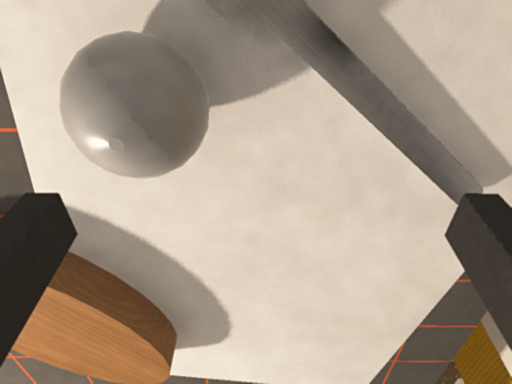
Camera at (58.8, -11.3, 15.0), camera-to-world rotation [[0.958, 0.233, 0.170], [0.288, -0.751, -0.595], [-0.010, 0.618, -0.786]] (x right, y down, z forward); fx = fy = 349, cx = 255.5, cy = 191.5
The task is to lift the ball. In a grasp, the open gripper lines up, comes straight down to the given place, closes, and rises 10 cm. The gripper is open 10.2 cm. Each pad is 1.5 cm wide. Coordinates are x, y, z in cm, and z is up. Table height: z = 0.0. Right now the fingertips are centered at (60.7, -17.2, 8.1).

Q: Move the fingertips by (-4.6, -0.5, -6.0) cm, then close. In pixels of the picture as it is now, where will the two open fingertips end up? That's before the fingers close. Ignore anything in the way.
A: (12, 95) and (275, 95)

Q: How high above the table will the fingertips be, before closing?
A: 2.2 cm

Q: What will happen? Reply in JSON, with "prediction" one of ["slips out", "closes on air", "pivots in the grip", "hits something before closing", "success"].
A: {"prediction": "success"}

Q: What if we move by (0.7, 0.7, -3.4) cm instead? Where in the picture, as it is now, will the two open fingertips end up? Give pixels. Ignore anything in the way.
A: (133, 137) and (438, 137)

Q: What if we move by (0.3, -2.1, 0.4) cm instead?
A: (76, 275) and (423, 277)

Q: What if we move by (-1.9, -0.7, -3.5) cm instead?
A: (57, 150) and (349, 151)

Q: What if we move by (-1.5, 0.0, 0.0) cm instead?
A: (9, 202) and (403, 203)

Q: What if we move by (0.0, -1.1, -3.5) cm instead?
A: (111, 172) and (392, 172)

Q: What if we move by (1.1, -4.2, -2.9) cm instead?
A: (131, 247) and (381, 248)

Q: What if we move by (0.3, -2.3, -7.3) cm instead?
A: (143, 146) and (359, 146)
